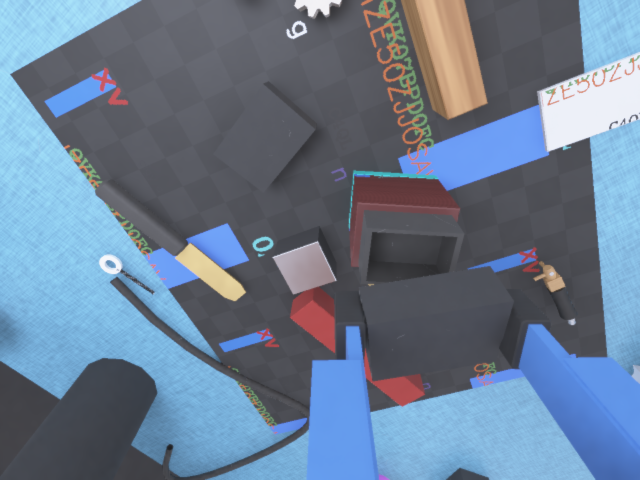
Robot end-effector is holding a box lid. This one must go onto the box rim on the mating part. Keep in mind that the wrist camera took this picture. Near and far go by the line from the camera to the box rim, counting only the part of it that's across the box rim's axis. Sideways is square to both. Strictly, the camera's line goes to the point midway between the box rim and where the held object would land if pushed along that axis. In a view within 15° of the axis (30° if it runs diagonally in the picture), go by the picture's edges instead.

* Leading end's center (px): (422, 307)
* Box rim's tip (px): (410, 259)
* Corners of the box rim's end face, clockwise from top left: (366, 227), (464, 233), (450, 289), (360, 283)
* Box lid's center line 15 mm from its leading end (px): (434, 337)
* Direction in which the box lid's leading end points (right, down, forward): [-0.10, -0.61, 0.78]
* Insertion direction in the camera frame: [0.04, -0.46, 0.88]
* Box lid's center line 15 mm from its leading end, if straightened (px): (430, 332)
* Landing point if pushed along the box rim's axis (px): (408, 265)
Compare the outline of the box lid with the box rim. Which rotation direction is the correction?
Clockwise
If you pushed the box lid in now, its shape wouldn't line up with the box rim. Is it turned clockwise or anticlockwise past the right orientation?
It's turned anticlockwise past it.
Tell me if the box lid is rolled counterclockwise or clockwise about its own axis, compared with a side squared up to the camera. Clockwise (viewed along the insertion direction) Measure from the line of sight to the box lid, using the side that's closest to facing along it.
Clockwise
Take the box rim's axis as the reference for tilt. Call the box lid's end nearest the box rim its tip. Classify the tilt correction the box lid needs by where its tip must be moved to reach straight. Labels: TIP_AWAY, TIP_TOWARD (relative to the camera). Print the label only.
TIP_AWAY
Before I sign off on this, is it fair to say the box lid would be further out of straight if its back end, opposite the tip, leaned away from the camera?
Yes
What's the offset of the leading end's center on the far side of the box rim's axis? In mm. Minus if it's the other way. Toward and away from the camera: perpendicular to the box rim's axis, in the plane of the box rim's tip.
3
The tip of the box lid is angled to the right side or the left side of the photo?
It is angled to the left side.
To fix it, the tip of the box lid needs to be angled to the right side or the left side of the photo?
It needs to be angled to the right side.
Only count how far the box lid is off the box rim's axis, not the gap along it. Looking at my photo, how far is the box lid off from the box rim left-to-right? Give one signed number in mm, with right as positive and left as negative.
-1 mm
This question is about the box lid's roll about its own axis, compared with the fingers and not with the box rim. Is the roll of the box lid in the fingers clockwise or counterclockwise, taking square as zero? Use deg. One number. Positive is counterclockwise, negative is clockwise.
6
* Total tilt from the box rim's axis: 13 degrees
